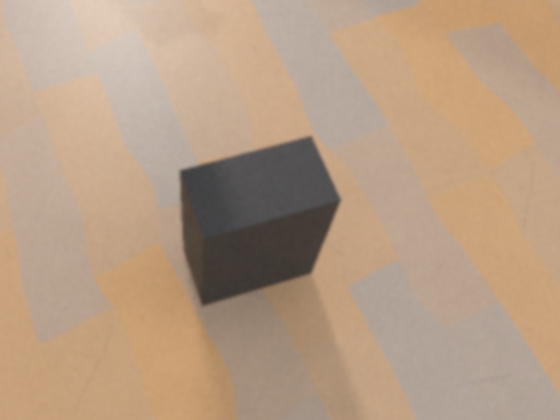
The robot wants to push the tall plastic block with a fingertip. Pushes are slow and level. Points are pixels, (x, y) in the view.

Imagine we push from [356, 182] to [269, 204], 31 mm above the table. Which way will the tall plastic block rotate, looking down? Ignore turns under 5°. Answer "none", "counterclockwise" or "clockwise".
counterclockwise
